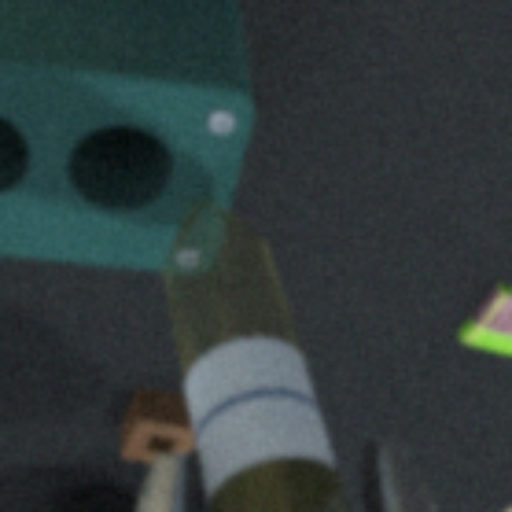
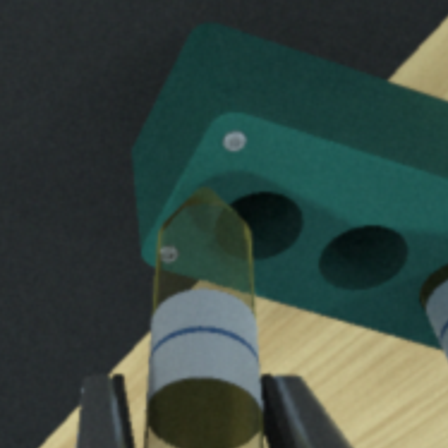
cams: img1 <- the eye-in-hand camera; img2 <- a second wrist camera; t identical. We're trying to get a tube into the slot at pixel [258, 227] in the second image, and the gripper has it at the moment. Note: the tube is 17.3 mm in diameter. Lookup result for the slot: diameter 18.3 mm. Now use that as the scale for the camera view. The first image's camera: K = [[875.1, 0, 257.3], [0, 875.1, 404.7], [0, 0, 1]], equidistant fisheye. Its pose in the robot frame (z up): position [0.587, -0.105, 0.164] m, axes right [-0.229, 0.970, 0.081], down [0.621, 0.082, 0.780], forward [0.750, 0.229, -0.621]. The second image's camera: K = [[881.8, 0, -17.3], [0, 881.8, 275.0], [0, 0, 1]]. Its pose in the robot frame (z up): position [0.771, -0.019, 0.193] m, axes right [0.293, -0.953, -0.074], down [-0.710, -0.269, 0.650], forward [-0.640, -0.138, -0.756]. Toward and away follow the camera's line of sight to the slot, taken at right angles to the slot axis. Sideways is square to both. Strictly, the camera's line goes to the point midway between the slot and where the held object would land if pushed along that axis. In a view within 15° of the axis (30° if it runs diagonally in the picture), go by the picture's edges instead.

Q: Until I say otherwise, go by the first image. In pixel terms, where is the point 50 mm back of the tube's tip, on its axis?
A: (259, 432)
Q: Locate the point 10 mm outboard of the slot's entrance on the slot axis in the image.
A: (118, 205)
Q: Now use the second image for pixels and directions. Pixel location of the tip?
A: (203, 195)
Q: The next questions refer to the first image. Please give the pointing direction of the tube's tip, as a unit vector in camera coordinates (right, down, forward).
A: [-0.20, -0.77, 0.60]
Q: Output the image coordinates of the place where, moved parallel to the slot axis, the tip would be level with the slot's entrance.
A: (202, 200)
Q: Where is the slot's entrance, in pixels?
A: (120, 169)
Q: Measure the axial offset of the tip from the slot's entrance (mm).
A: 1.9 mm
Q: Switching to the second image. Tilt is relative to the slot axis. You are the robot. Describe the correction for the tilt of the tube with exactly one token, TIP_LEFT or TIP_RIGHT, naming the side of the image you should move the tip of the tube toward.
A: TIP_LEFT
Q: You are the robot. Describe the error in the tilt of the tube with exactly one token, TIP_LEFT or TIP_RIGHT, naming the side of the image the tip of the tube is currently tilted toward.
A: TIP_RIGHT
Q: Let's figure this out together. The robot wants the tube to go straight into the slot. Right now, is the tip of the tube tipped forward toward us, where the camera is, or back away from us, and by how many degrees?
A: Back away from us, 3.2 degrees.
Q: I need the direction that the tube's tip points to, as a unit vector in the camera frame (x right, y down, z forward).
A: [0.19, -0.63, 0.75]
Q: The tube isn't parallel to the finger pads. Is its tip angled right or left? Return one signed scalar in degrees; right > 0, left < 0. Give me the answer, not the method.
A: 11.0
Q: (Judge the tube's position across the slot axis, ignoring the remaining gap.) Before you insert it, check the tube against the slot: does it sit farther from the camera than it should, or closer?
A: Closer
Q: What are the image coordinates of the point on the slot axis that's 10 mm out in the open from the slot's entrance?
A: (266, 257)
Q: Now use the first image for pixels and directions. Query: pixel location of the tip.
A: (202, 206)
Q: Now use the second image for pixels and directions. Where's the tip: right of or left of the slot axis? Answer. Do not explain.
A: left
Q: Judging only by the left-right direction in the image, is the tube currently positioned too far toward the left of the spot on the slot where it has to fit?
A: Yes
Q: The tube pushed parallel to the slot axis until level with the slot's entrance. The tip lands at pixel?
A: (202, 190)
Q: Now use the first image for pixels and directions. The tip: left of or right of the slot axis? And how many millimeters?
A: right, 14.2 mm
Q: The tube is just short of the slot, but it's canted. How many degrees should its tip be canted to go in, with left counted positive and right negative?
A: -6.8°
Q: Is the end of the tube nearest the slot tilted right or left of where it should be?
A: left
